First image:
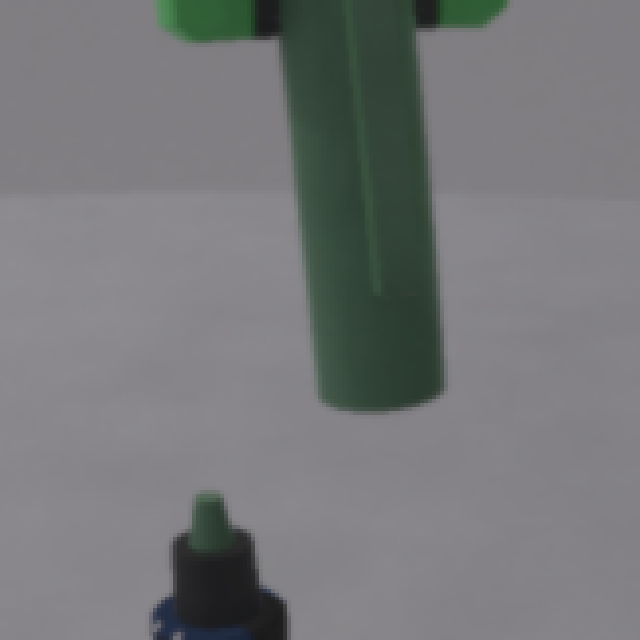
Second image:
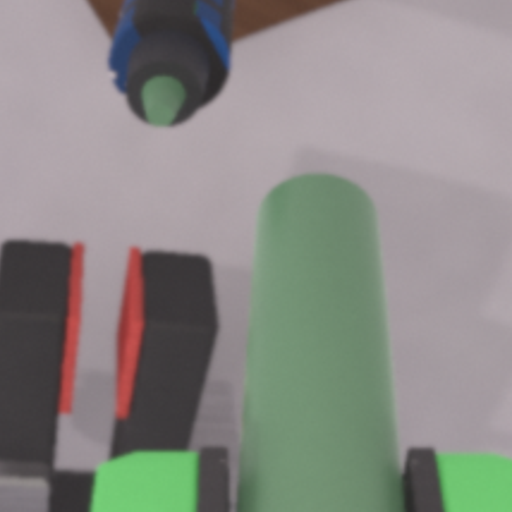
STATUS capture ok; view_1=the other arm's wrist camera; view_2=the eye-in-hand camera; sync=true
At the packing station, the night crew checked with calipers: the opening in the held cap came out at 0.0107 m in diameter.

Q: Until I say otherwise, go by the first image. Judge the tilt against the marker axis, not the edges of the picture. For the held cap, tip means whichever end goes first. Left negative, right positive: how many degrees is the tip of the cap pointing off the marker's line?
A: 2°
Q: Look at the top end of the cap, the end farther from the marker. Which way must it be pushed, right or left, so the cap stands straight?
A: Right
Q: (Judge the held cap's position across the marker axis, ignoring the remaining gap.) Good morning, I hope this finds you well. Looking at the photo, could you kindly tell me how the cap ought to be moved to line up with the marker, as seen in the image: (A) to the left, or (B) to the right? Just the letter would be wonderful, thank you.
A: A
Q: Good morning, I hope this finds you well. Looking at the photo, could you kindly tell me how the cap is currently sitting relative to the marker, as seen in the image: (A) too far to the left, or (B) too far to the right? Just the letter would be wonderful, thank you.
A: B
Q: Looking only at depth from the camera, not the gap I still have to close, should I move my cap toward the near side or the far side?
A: Toward the far side.
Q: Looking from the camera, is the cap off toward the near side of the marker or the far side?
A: Near side
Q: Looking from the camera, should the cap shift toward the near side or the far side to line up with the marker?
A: Far side
